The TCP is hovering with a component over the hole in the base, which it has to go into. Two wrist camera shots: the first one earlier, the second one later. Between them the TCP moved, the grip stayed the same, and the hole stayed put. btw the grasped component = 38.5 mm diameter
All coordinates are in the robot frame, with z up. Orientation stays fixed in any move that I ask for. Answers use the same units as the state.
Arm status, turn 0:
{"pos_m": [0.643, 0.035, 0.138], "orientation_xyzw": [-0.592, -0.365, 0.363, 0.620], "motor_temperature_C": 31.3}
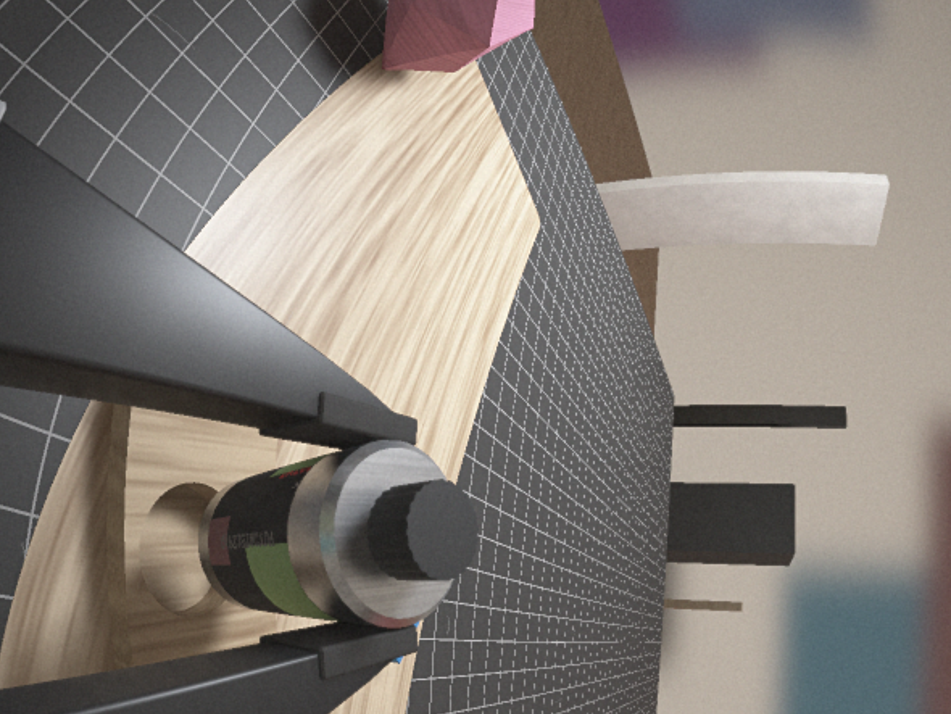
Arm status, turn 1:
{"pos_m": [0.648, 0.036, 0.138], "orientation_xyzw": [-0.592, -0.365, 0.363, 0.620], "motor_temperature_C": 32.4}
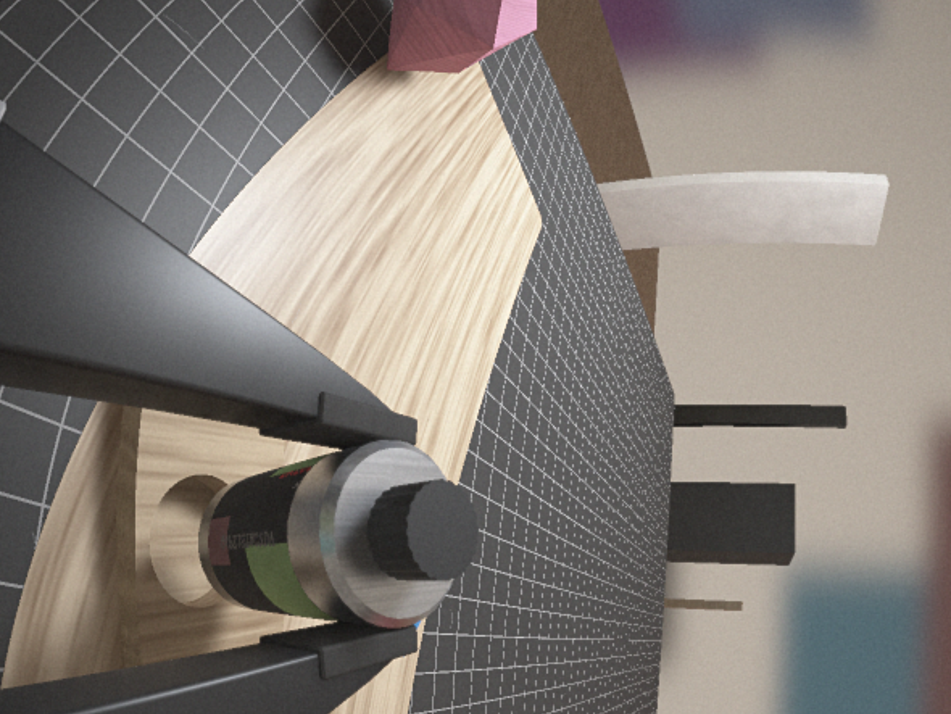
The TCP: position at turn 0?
[0.643, 0.035, 0.138]

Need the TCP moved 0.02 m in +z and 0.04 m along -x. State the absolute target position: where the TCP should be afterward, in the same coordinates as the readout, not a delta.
[0.608, 0.036, 0.158]
